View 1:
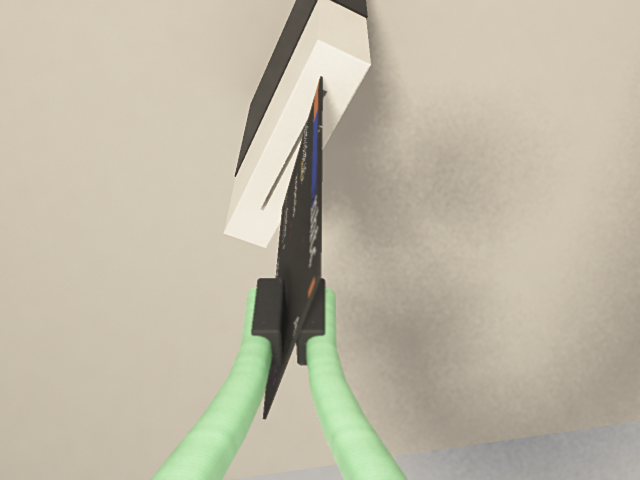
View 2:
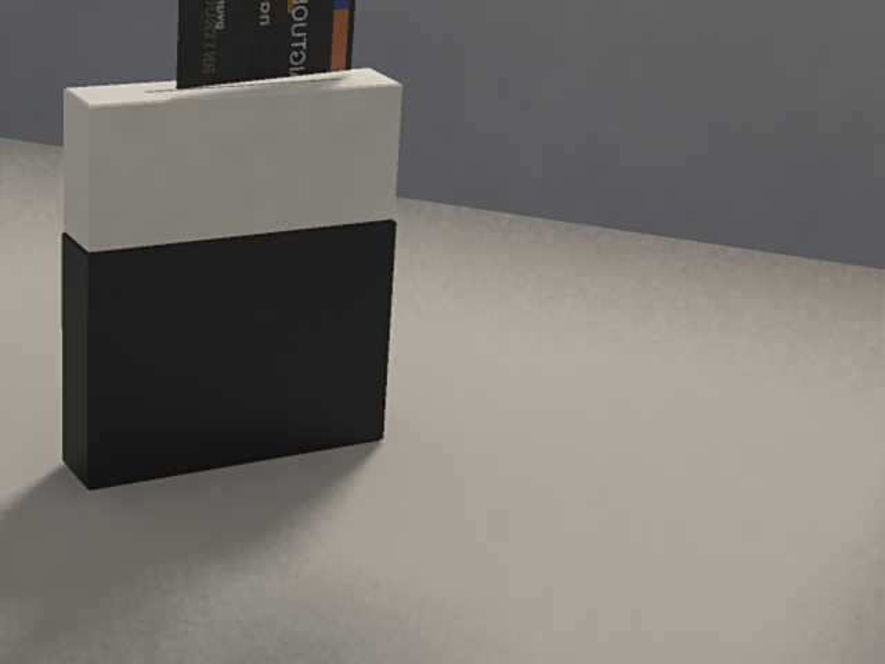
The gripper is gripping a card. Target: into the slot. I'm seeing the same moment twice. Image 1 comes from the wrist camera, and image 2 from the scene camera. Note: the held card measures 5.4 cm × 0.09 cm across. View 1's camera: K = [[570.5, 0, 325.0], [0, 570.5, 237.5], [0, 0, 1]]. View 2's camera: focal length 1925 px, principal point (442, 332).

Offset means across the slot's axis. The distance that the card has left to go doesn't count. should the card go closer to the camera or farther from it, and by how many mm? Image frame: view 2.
closer to the camera, 1.0 mm
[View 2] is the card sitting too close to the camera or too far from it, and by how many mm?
too far from the camera, 1.0 mm
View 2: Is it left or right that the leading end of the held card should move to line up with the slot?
left
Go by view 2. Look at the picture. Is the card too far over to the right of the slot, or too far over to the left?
right
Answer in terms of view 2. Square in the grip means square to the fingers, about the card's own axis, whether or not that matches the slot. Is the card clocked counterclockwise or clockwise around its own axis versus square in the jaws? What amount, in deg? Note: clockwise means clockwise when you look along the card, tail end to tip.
15.5° clockwise
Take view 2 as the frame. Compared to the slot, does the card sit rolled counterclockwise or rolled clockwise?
counterclockwise
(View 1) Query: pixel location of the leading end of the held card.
(300, 148)
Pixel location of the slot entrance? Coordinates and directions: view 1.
(290, 155)
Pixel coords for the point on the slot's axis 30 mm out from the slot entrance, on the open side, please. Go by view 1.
(285, 211)
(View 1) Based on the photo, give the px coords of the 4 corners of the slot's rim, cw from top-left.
(321, 92), (325, 94), (264, 209), (261, 208)
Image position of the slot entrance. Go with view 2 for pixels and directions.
(245, 85)
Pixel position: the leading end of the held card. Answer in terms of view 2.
(266, 79)
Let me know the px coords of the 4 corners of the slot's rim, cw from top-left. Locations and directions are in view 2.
(147, 91), (335, 78), (338, 79), (149, 92)
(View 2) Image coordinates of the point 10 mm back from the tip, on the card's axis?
(268, 40)
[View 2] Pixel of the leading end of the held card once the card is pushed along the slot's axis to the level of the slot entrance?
(266, 85)
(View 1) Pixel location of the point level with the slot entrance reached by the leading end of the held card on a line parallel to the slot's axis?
(300, 145)
